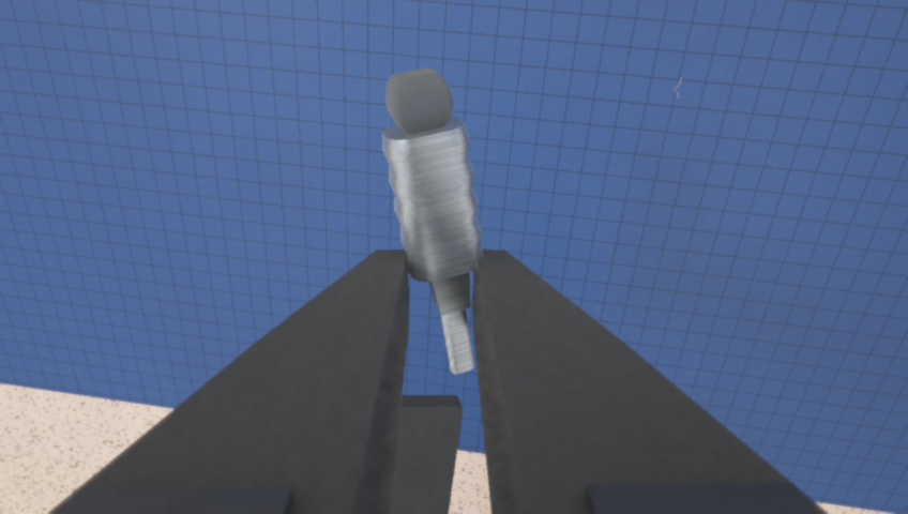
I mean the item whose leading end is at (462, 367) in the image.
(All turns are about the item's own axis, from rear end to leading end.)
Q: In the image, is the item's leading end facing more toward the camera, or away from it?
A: away
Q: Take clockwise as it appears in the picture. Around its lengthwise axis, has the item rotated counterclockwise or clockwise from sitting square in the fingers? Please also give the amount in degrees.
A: 17° counterclockwise
